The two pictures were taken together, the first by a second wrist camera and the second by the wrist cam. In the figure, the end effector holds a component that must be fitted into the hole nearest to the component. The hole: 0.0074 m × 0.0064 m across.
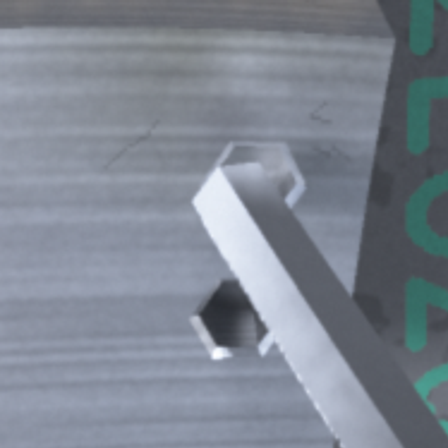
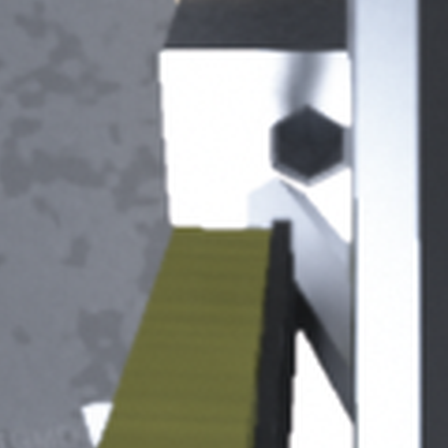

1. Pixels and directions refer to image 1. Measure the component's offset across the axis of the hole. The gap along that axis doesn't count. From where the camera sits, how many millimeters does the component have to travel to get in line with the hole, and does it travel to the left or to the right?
1.8 mm, to the right

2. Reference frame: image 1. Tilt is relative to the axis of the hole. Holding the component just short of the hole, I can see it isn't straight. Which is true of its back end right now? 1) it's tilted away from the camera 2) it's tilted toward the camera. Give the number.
1

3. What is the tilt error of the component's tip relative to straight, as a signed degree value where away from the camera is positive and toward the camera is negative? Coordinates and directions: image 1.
-14°

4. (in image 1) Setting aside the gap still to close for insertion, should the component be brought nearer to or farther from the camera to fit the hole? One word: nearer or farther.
farther

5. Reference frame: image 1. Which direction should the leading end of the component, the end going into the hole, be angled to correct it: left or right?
right

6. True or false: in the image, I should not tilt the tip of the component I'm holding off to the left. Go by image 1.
True
